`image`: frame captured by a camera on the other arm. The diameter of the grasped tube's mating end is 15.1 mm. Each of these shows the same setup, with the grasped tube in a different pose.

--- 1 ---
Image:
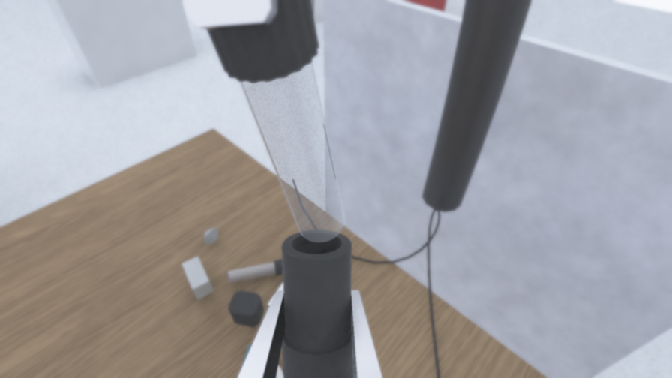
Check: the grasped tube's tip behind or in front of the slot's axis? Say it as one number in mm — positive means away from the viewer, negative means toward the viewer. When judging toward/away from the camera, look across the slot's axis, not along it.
-0.3

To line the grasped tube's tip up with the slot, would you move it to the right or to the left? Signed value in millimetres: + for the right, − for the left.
-1.8

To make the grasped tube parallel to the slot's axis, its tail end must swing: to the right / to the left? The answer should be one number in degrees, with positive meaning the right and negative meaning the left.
10
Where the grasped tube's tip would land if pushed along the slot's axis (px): (322, 243)
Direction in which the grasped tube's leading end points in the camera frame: [0.14, 0.65, 0.75]
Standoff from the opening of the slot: 6.7 mm

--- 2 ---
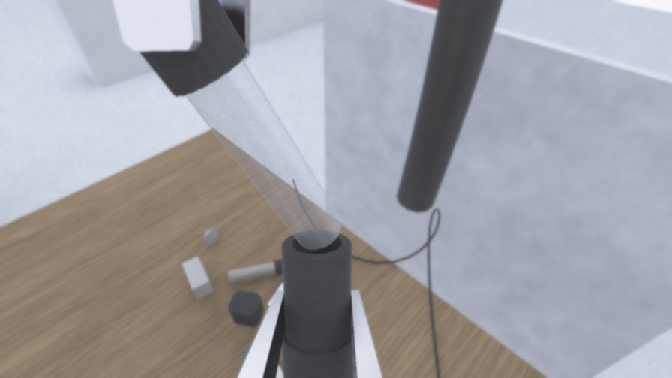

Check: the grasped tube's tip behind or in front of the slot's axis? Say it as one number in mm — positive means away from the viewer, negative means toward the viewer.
-0.5

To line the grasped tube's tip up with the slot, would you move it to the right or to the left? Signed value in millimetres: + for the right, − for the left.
-1.5

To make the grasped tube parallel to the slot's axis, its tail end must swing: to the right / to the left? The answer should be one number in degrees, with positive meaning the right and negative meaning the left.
25
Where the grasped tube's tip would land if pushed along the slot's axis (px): (321, 243)
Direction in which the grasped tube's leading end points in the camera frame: [0.40, 0.69, 0.60]
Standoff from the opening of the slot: 4.0 mm
